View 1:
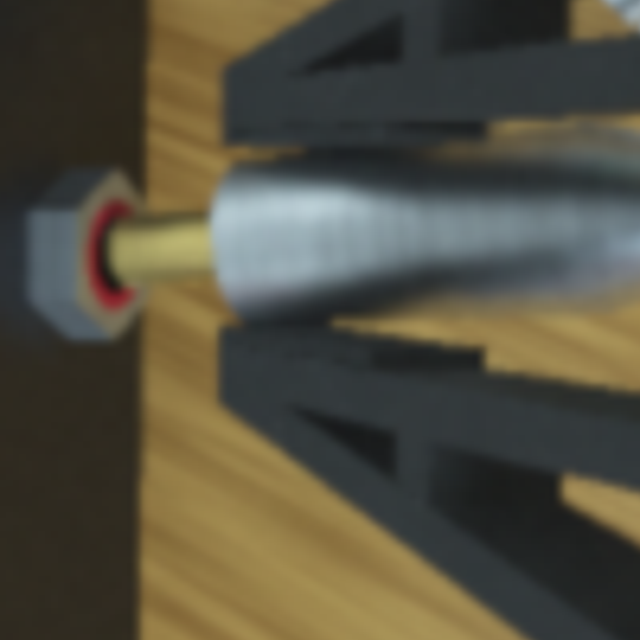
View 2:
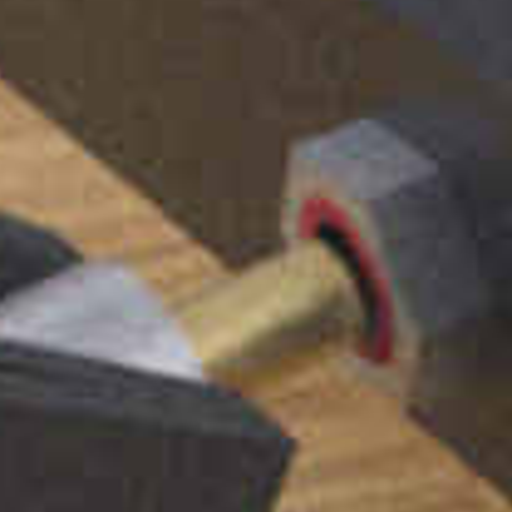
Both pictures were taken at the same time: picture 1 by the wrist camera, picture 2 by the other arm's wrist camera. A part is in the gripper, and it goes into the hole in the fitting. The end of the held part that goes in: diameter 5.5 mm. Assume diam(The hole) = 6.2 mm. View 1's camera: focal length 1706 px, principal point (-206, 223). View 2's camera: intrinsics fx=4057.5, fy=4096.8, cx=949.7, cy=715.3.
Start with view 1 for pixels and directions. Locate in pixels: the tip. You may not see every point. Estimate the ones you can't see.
(119, 251)
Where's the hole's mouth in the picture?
(115, 254)
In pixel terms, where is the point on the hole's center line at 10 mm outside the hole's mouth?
(234, 259)
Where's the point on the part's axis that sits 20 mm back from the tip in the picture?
(371, 233)
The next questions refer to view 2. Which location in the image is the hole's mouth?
(348, 281)
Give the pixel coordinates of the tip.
(344, 287)
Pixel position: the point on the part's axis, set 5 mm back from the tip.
(257, 330)
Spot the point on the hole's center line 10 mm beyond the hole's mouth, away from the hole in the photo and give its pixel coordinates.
(161, 360)
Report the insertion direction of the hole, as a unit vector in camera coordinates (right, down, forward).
[0.80, -0.41, 0.43]
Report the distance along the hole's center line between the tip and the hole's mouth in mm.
0 mm
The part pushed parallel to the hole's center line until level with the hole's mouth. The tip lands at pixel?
(350, 284)
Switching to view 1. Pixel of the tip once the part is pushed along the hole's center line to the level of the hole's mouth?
(115, 251)
